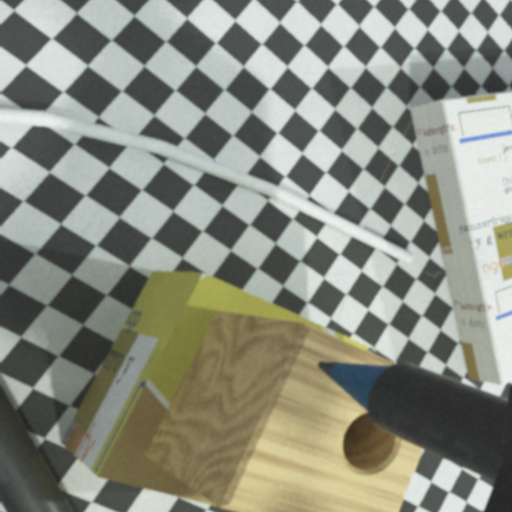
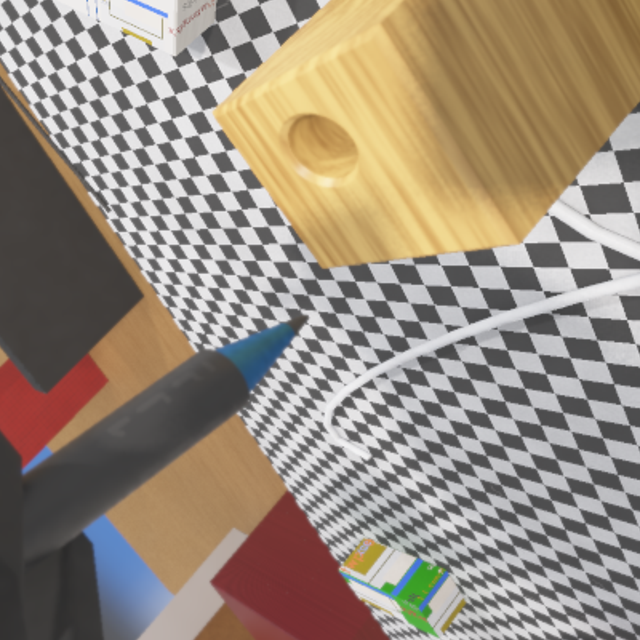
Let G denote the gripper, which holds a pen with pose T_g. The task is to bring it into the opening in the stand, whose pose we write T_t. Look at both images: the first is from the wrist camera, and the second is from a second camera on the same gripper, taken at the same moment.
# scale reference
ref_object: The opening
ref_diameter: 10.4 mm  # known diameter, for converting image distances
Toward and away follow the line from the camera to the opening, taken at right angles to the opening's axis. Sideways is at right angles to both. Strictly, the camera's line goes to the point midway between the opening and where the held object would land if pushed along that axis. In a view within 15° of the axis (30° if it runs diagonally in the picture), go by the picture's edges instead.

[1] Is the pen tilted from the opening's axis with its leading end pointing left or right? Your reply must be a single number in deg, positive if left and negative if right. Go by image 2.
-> -10

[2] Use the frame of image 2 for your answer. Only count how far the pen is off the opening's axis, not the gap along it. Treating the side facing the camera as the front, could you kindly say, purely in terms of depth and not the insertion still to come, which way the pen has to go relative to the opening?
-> Toward the front

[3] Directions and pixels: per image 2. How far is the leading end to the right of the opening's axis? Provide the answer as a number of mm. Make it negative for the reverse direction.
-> 15

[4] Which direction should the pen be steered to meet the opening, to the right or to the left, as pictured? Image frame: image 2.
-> It should be steered to the left.

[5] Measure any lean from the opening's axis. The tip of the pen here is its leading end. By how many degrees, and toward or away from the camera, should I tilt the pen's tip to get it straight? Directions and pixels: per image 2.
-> 9 degrees, toward the camera.

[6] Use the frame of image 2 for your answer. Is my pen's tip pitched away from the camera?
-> Yes.

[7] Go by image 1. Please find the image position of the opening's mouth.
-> (371, 441)

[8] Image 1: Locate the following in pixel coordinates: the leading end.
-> (320, 364)

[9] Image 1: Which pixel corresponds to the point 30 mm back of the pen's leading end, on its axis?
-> (455, 420)

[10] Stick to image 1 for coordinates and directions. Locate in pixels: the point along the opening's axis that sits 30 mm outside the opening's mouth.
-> (469, 476)

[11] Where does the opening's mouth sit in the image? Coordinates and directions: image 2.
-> (318, 151)

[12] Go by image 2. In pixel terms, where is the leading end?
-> (306, 316)

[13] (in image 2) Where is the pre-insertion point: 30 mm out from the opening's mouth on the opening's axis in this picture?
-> (174, 297)

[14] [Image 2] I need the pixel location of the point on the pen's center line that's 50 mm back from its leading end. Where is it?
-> (43, 508)

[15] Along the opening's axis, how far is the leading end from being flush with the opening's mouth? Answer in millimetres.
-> 11 mm

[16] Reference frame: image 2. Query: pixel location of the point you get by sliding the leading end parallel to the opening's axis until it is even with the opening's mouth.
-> (350, 269)

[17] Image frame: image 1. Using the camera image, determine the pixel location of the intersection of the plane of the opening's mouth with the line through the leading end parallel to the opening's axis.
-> (291, 357)

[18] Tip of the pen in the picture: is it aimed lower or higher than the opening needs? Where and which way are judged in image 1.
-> higher

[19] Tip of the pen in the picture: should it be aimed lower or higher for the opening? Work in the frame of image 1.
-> lower

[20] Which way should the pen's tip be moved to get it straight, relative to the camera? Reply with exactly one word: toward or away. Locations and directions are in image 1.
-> away
